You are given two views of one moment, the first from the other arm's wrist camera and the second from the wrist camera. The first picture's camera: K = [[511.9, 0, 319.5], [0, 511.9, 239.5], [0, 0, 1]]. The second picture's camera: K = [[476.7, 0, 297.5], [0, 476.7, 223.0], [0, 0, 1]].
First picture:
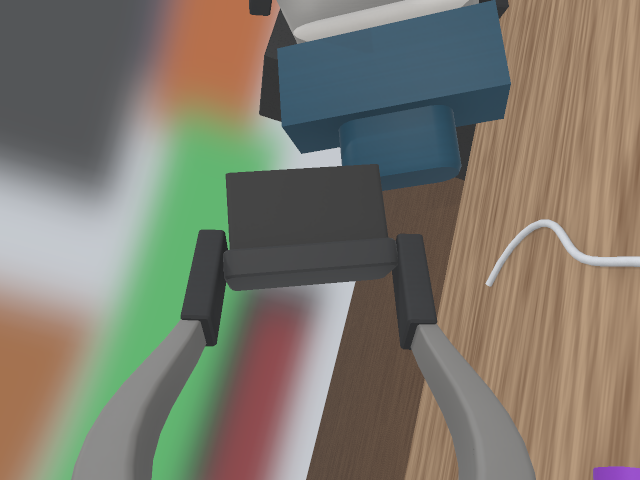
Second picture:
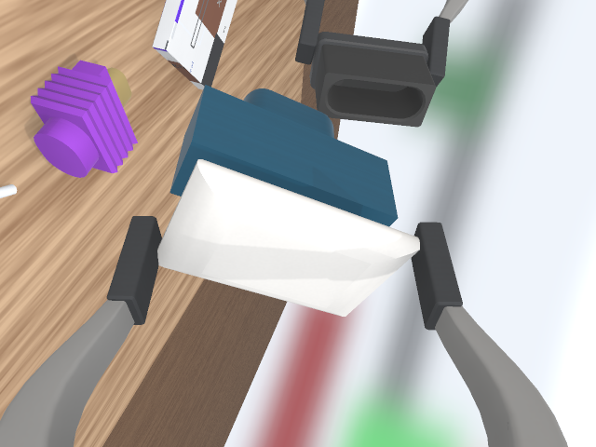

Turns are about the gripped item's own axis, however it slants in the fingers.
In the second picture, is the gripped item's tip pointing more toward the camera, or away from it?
away

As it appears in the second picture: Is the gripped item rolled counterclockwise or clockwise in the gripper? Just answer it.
clockwise
